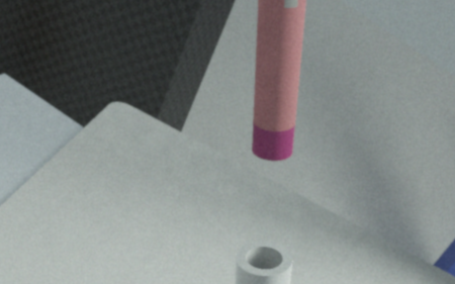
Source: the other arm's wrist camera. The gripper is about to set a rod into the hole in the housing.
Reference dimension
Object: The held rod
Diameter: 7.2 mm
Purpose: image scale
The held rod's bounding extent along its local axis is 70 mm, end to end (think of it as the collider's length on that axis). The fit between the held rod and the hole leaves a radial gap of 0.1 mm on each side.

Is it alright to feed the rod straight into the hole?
Yes. It's lined up and straight, so slide it straight in.
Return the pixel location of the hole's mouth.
[264, 257]
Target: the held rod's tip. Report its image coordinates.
[272, 150]
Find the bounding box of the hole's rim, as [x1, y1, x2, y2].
[245, 246, 282, 269]
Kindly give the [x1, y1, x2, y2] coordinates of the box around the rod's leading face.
[251, 141, 292, 161]
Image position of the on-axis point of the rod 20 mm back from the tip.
[279, 35]
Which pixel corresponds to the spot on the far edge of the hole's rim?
[265, 246]
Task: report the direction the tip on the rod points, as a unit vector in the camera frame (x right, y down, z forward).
[-0.07, 0.76, 0.64]
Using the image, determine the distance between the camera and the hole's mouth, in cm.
12.8 cm
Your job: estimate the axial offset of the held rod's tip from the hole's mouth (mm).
24.0 mm
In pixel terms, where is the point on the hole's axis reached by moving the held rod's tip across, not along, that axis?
[271, 150]
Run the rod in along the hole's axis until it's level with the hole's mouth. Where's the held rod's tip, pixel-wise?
[264, 257]
